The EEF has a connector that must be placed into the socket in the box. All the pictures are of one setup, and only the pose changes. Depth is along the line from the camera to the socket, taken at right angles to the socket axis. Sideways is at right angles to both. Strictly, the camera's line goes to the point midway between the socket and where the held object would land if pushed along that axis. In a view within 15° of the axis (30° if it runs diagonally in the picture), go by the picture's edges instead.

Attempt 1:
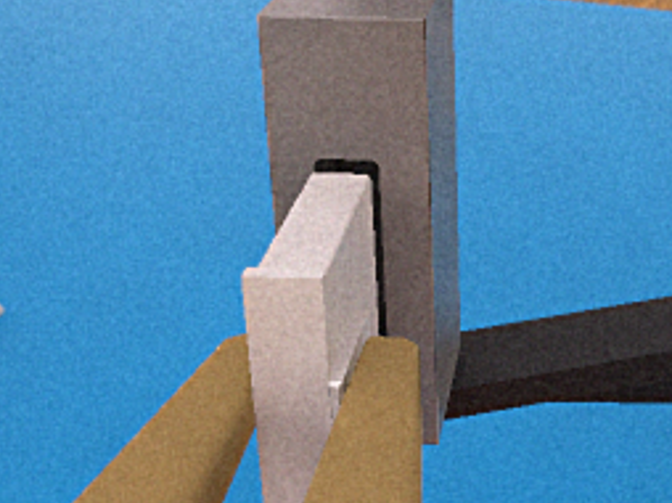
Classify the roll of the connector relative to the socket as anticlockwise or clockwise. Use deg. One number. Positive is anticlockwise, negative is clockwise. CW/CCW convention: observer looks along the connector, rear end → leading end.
0
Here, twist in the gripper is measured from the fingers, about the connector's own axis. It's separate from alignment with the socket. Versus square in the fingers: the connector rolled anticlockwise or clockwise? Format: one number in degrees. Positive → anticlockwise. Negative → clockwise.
0
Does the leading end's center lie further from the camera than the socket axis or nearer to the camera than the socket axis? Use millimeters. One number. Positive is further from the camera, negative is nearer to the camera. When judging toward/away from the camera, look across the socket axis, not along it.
0.0
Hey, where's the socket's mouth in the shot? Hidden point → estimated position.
[353, 277]

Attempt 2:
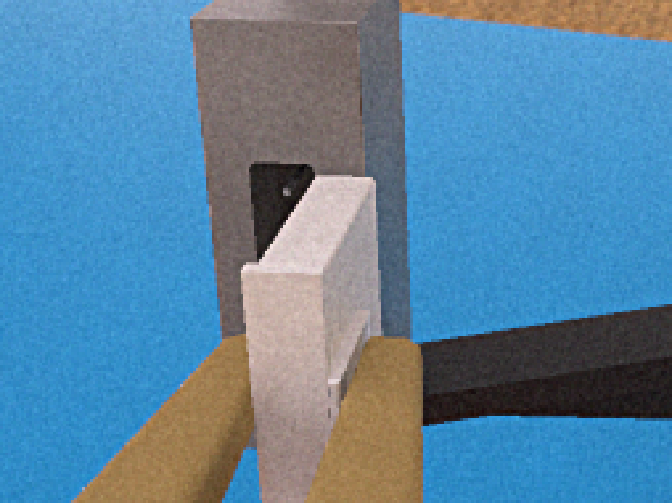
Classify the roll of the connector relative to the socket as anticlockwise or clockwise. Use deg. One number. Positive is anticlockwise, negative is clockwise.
0
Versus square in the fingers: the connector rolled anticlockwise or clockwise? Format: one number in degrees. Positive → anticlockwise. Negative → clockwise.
0
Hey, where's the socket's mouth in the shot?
[290, 283]

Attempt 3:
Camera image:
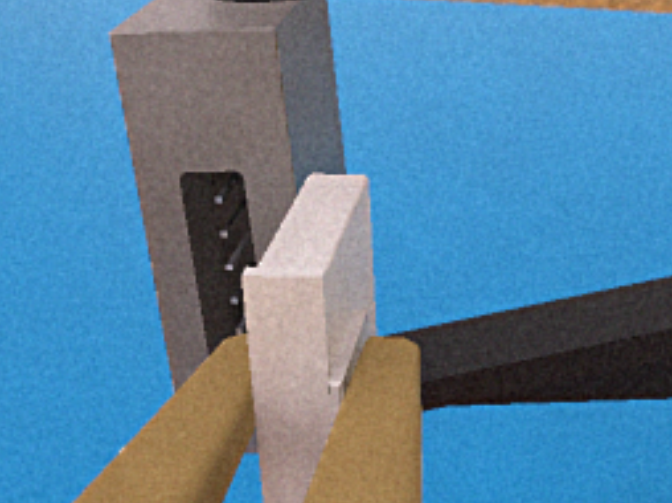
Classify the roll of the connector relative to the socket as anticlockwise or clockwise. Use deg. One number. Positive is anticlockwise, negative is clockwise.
-3
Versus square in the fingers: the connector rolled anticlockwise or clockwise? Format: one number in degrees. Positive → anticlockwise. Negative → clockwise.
0
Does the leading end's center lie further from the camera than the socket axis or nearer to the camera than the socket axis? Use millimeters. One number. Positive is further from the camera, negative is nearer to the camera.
-8.0
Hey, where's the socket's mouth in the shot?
[228, 289]

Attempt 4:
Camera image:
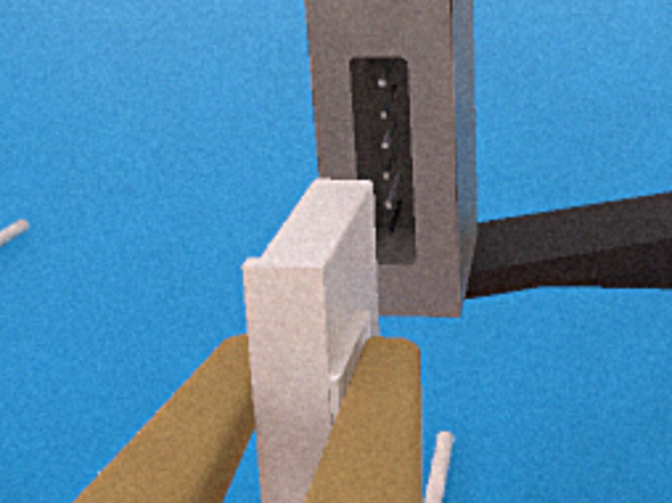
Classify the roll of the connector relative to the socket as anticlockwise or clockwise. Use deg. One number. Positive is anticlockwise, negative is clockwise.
0
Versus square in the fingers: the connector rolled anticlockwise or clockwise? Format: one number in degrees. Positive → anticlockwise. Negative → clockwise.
0
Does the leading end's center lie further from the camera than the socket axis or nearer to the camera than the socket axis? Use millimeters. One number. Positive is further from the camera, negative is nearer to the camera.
5.1
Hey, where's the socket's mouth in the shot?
[384, 165]

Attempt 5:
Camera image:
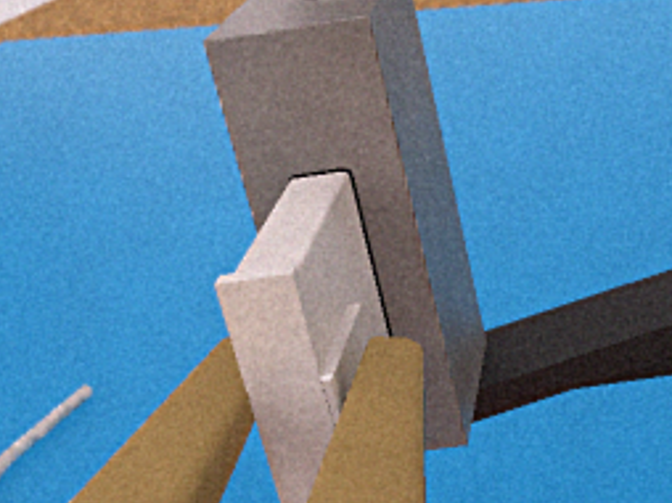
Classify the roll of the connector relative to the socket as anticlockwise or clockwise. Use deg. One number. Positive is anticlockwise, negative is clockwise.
0
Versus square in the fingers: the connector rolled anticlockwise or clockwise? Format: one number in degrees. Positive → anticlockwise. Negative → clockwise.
10
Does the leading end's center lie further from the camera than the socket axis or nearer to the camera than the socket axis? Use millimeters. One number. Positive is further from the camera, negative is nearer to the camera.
-0.1
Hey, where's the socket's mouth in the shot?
[349, 290]
